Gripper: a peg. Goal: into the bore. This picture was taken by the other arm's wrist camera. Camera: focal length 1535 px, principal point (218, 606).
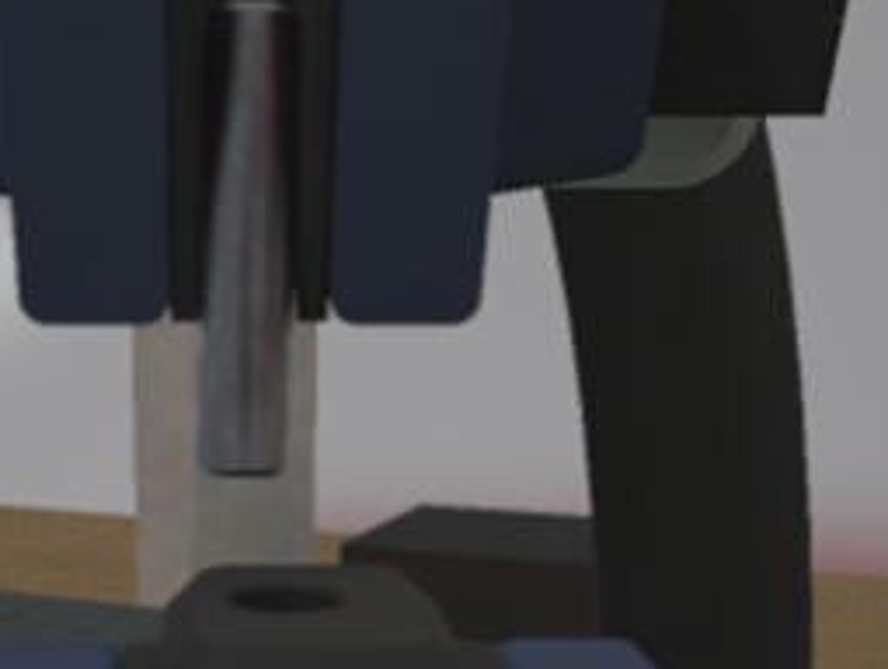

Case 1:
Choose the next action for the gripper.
Tilt the peg's back end 3.0 degrees toward the camera, pivoting on its tip. Shift the peg 2.9 mm right and 3.9 mm toward the camera. Then push it straight in.
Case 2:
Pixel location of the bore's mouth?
(286, 596)
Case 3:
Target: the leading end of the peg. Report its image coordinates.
(241, 473)
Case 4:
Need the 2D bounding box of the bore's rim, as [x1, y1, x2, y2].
[229, 583, 342, 611]
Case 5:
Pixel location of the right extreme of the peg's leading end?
(279, 474)
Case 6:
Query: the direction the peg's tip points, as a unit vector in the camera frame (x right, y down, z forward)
[-0.03, 0.98, 0.21]
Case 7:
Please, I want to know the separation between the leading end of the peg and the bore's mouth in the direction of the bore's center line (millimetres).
7.2 mm
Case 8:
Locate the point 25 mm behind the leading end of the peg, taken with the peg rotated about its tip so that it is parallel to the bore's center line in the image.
(243, 61)
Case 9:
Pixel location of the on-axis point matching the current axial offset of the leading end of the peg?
(287, 484)
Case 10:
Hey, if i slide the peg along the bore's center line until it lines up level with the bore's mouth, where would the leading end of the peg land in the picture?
(241, 581)
